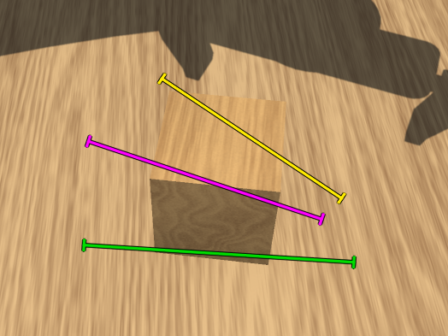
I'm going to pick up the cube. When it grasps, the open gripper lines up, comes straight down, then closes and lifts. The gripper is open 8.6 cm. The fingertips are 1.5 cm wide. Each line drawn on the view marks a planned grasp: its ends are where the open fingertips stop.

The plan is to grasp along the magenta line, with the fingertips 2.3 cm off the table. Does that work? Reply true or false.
true
